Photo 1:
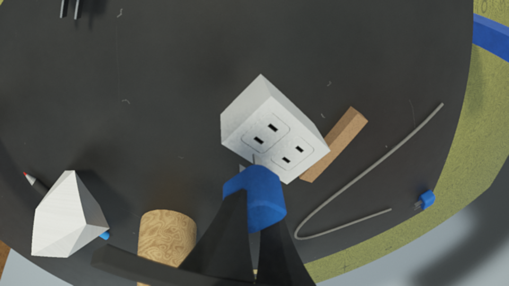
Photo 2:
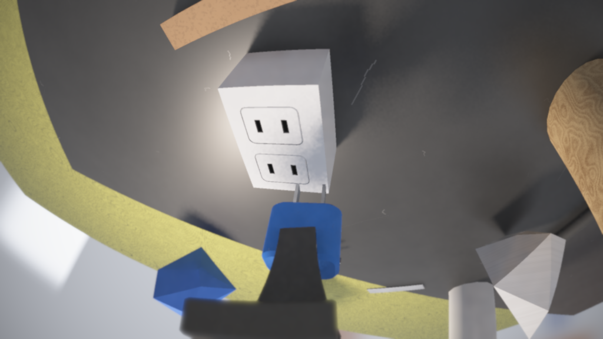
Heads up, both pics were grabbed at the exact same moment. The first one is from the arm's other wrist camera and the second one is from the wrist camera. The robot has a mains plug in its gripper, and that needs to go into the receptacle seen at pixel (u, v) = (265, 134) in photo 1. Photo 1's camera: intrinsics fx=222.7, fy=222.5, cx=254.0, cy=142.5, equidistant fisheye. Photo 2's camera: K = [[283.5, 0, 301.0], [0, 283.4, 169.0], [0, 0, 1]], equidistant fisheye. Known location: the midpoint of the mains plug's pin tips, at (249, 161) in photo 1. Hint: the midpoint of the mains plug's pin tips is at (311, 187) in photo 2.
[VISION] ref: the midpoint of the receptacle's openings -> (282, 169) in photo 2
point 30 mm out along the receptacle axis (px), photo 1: (275, 166)
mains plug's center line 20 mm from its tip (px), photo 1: (251, 186)
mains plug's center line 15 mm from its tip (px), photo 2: (308, 213)
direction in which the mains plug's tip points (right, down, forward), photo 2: [0.12, -0.73, 0.67]
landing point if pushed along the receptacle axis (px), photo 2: (314, 171)
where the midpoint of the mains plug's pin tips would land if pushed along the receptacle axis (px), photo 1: (247, 150)

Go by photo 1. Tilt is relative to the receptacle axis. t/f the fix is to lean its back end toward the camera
true

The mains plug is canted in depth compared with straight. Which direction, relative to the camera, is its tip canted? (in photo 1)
Toward the camera

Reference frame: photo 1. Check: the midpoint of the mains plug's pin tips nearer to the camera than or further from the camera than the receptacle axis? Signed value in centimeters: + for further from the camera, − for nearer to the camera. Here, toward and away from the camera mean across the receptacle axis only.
0.97

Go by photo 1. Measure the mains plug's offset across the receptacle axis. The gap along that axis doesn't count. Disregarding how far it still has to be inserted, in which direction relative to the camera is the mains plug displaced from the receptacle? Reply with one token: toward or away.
away

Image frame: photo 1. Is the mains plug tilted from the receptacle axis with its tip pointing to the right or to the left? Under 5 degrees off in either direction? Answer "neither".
neither

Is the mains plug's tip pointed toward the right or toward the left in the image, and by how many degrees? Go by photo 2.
Toward the left, 4°

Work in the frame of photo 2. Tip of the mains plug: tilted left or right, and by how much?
Left by 4°

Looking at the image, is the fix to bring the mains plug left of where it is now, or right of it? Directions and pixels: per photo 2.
The fix is to bring it left.

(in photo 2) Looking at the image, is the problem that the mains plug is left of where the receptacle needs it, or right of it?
It's right of it.
